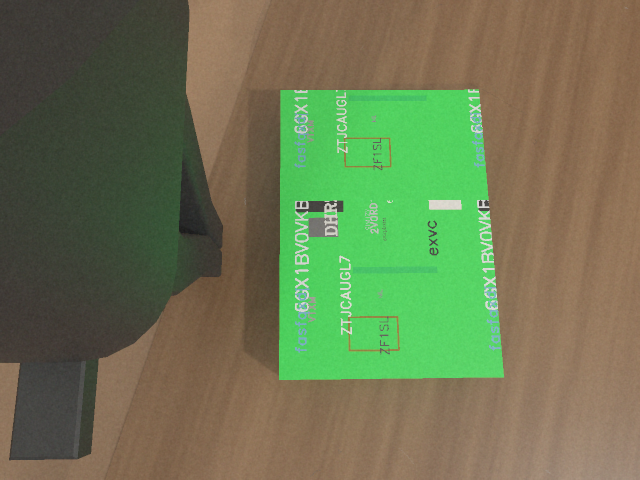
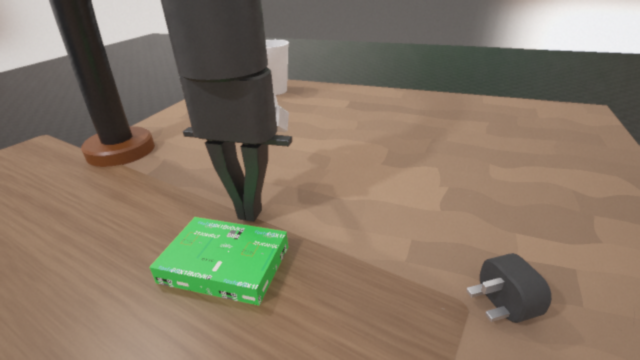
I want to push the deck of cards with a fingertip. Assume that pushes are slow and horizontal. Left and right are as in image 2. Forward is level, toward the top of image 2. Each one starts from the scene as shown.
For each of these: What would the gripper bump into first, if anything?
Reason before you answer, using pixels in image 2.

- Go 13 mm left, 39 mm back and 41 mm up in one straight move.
Path of the gripper's tip: (250, 214) to (221, 205)
Height above the table: 6 mm to 47 mm
Nothing is in the way.
Answer: Nothing

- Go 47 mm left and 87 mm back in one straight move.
Path of the gripper's tip: (250, 214) to (175, 281)
Height above the table: 6 mm to 6 mm
After 21 mm, a finger hits the deck of cards at (228, 222).
Answer: The deck of cards

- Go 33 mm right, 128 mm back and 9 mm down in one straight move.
Path of the gripper's tip: (250, 214) to (267, 331)
Height above the table: 6 mm to -3 mm
After 24 mm, a finger hits the deck of cards at (244, 225).
Answer: The deck of cards

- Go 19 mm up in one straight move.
Path of the gripper's tip: (250, 214) to (247, 199)
Height above the table: 6 mm to 25 mm
Nothing is in the way.
Answer: Nothing

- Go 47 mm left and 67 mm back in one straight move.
Path of the gripper's tip: (250, 214) to (183, 263)
Height above the table: 6 mm to 6 mm
After 22 mm, a finger hits the deck of cards at (225, 222).
Answer: The deck of cards
